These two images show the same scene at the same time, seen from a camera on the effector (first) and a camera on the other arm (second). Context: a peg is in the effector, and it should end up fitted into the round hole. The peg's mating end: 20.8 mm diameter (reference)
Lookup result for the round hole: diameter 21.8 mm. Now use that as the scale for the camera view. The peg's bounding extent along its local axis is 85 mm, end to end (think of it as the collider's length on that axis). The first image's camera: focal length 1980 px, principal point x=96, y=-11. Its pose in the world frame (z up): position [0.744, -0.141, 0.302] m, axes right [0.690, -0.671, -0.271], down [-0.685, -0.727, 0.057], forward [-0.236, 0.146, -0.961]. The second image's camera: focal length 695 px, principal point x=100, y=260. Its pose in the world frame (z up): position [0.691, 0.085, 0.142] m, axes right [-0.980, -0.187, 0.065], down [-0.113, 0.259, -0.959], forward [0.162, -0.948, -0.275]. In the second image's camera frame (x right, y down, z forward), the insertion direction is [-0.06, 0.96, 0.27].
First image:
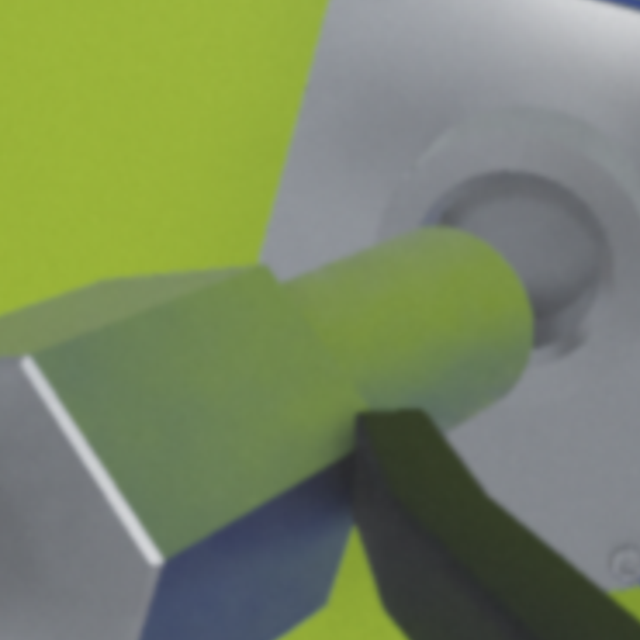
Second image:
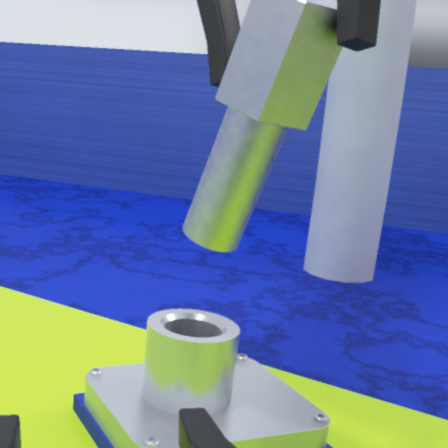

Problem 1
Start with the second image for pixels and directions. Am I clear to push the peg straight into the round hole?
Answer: Not yet. Tilt the peg's back end 14° to the left and 12° away from the viewer, pivoting on its tip. Shift the peg 3 mm to the left and 4 mm away from the viewer. Then slide it straight in.

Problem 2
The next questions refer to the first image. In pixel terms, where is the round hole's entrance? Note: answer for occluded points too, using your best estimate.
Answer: x=511, y=269

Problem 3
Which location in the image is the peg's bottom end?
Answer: x=443, y=320

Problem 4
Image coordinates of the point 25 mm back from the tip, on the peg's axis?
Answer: x=338, y=373

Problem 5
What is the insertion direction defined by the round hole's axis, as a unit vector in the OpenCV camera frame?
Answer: [0.27, -0.06, 0.96]

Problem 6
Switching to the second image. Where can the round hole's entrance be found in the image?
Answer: x=193, y=324

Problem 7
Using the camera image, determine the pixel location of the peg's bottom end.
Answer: x=210, y=236

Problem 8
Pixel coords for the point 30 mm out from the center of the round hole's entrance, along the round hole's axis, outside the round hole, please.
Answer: x=201, y=248

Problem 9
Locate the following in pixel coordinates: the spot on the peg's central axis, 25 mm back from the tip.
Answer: x=235, y=174

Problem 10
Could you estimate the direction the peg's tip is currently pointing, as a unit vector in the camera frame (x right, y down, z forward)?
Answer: [-0.26, 0.83, 0.49]

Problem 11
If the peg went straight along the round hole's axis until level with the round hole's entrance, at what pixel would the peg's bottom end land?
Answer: x=199, y=329

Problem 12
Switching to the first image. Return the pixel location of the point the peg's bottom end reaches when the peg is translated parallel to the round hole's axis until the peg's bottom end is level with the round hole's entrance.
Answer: x=472, y=258

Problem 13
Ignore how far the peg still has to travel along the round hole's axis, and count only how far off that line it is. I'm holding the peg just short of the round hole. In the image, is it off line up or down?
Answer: up
